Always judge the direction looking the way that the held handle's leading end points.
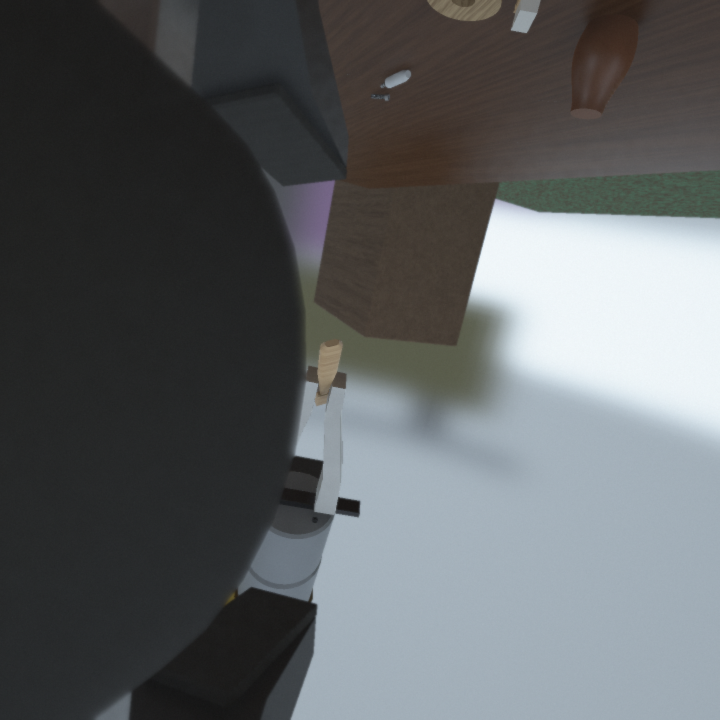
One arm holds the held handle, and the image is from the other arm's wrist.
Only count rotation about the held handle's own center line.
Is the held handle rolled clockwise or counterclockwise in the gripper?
Clockwise
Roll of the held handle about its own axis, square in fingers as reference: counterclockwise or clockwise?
Clockwise
